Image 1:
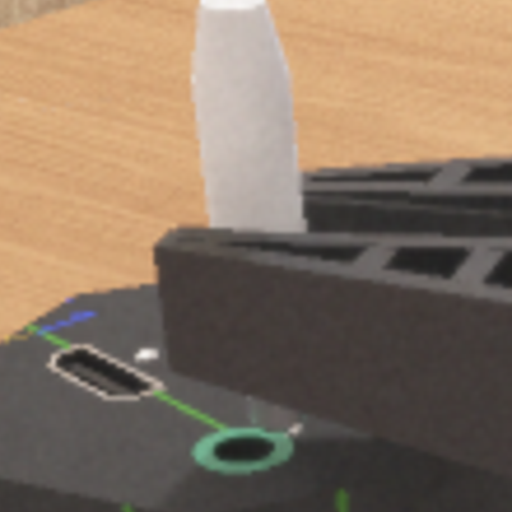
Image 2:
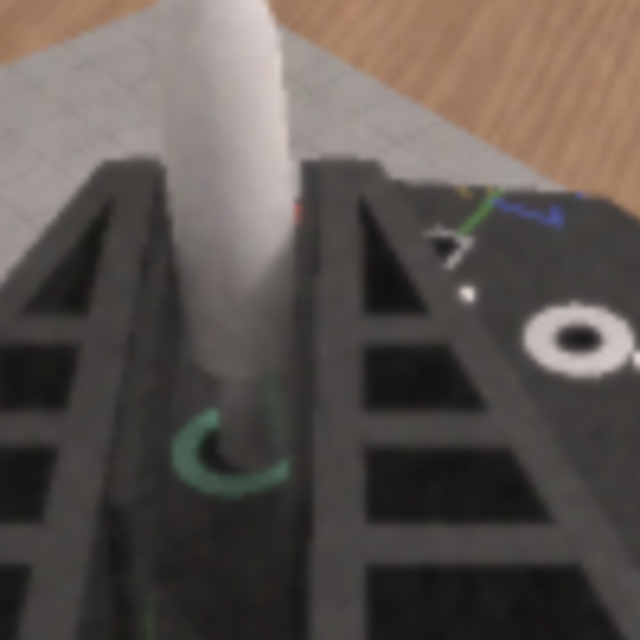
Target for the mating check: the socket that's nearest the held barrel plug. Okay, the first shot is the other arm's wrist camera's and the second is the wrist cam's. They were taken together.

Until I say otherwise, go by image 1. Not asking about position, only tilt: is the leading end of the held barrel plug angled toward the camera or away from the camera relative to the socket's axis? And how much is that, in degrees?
2.9° away
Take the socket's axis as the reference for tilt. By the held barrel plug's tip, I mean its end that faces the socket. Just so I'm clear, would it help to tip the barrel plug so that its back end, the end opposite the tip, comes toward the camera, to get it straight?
No
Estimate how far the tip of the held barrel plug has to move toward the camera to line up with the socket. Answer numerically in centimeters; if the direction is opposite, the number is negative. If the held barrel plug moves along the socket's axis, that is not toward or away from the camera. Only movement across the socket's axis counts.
0.05
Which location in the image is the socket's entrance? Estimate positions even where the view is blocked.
(243, 449)
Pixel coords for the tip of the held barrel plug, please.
(278, 424)
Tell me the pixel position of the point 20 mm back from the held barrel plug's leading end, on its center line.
(258, 239)
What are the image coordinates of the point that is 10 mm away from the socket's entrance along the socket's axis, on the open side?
(232, 358)
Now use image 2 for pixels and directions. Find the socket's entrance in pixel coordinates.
(236, 449)
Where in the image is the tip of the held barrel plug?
(258, 454)
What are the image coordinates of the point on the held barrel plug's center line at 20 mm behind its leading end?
(235, 234)
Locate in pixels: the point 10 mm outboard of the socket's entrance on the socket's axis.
(231, 343)
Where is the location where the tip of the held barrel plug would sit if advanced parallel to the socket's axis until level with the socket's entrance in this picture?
(259, 478)
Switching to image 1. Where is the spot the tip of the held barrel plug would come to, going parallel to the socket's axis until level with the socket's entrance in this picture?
(280, 444)
